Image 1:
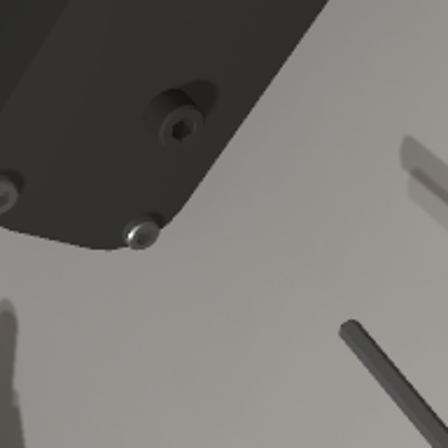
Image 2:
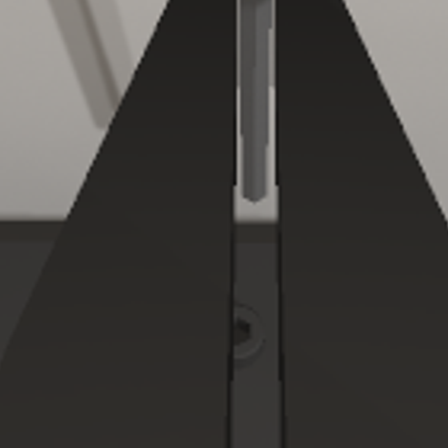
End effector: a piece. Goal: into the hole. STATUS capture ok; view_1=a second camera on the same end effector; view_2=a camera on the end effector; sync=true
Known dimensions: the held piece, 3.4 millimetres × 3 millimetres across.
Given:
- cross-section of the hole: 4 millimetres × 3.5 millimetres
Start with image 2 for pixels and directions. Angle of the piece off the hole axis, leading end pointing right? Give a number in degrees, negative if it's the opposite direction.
0

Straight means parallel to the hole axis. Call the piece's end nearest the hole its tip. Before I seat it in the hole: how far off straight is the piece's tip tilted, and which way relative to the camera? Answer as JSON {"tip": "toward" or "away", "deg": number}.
{"tip": "away", "deg": 6}

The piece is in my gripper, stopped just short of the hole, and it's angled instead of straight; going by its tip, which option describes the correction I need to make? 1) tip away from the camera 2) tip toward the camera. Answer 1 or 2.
2

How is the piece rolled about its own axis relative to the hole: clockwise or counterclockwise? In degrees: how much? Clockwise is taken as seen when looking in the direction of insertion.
Can't tell exactly from this view: probably between 8° clockwise and 24° counterclockwise. I'd look again from closer, or from another side.

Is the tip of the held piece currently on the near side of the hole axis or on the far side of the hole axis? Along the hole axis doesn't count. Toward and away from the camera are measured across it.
far side
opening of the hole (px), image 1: [184, 129]
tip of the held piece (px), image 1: [347, 326]
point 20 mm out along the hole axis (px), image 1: [266, 218]
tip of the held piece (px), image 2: [253, 190]
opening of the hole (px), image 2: [236, 330]
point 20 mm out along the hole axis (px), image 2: [234, 269]
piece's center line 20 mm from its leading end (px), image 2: [254, 124]
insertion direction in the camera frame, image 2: [0.00, 0.62, 0.78]
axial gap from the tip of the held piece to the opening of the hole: 40 mm
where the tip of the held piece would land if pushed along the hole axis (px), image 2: [254, 321]
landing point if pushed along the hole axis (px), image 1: [180, 144]

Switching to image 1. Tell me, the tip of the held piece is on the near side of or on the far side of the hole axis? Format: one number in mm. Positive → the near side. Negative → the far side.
-2

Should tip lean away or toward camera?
toward

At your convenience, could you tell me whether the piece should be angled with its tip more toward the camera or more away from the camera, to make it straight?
Toward
